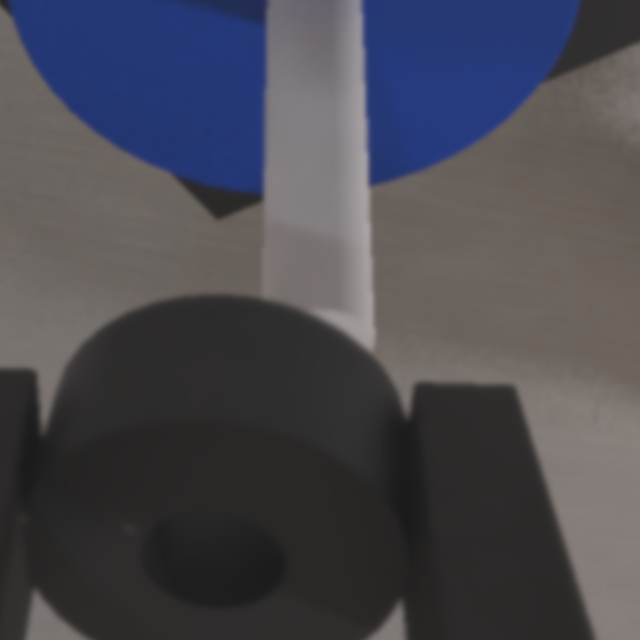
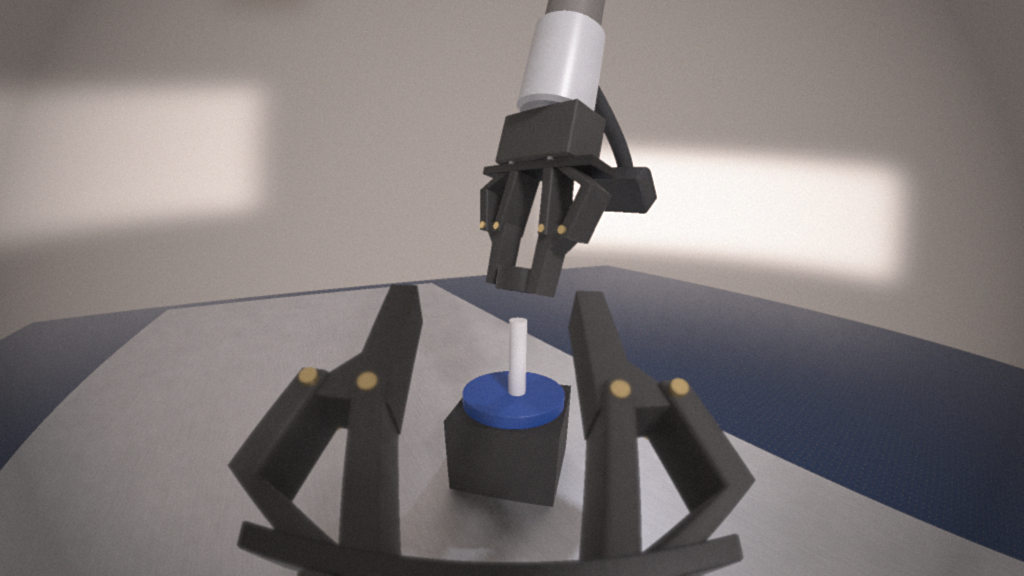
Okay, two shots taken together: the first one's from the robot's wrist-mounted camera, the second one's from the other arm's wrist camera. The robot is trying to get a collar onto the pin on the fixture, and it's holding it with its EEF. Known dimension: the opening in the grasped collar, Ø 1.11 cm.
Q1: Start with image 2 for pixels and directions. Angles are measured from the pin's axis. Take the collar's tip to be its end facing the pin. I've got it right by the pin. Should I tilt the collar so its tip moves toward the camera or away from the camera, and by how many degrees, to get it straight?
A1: Tip away from the camera, 13°
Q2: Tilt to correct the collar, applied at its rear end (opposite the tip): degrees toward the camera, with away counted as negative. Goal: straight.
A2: 13°
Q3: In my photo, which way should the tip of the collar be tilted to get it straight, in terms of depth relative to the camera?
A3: Away from the camera
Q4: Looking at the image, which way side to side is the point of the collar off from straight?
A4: Left
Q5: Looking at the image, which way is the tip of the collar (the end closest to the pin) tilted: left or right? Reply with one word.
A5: left
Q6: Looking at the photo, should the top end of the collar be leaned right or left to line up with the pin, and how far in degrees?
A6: Left, 8°
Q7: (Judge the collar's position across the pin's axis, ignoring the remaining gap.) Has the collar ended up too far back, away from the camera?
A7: Yes
